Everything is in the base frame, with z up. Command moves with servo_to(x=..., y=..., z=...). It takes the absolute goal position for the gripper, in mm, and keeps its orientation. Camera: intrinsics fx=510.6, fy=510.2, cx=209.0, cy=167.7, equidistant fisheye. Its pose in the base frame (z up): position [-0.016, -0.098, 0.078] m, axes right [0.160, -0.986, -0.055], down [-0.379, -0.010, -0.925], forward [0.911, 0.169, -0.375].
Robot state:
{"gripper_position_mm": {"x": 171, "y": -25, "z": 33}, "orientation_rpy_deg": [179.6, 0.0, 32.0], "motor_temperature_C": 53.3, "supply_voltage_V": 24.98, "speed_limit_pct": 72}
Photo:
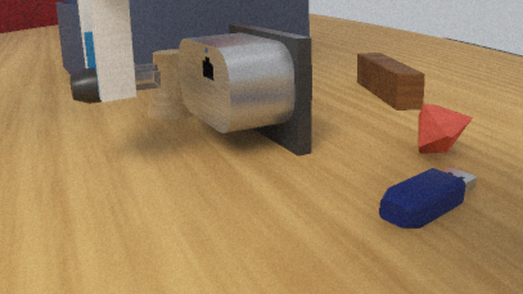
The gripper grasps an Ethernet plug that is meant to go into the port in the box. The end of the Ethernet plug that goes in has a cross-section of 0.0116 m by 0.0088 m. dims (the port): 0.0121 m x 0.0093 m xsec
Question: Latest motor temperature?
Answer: 53.3 C
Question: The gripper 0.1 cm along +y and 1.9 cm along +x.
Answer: servo_to(x=190, y=-24, z=33)
